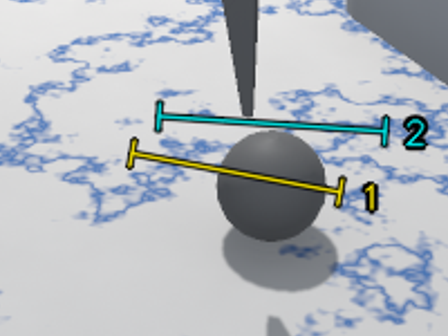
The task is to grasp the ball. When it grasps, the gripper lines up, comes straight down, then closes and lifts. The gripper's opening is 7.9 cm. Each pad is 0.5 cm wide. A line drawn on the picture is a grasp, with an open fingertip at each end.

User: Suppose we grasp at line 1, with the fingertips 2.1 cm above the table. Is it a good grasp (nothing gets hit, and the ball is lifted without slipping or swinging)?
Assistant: Yes.
